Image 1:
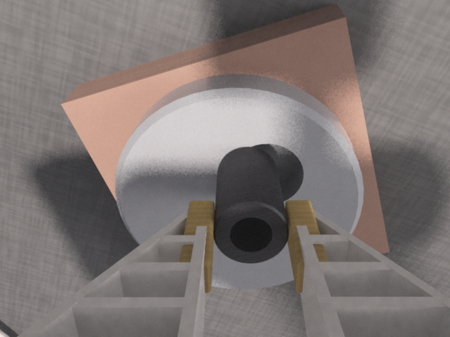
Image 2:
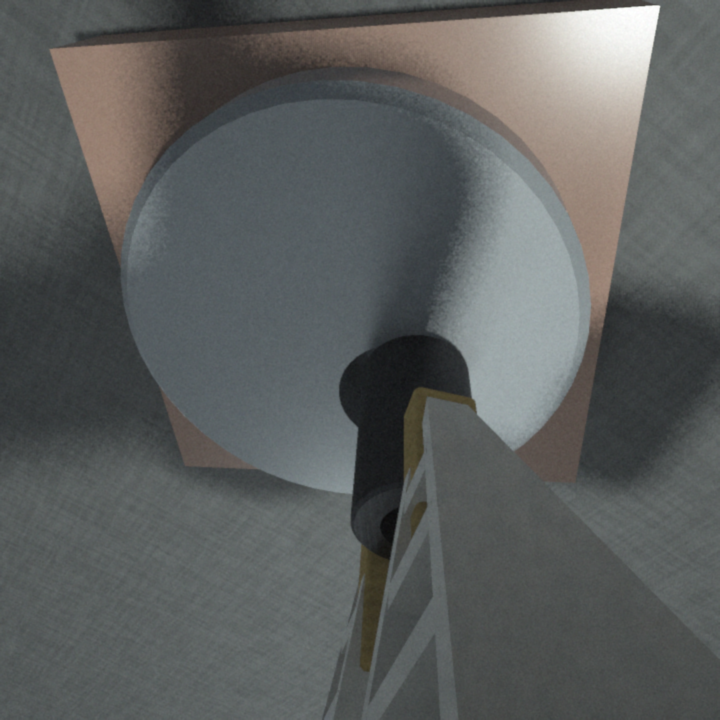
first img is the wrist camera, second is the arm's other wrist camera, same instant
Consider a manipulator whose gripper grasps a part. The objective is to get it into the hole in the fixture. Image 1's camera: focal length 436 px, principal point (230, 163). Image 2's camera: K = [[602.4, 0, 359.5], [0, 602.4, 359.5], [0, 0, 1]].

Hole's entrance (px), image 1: (266, 175)
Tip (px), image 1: (247, 174)
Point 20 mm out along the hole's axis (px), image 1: (267, 222)
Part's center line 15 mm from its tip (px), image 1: (249, 203)
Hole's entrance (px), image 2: (400, 396)
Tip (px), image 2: (415, 377)
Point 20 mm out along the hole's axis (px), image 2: (388, 486)
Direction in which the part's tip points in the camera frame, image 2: [0.06, -0.63, 0.78]
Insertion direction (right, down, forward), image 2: [0.13, -0.56, 0.82]
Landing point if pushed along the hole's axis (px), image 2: (415, 373)
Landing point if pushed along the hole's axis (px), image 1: (247, 172)

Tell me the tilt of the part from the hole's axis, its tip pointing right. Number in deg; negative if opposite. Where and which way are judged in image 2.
-4

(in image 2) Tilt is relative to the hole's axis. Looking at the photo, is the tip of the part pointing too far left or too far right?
It's pointing too far left.

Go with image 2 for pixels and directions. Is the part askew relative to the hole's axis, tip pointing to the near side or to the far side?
Near side

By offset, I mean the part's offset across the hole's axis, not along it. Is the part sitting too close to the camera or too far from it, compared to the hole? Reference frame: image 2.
Too close

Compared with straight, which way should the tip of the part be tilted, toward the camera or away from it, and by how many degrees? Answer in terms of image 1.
Toward the camera, 5°

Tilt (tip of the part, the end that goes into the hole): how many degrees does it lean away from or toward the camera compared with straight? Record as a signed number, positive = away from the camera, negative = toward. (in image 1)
5°
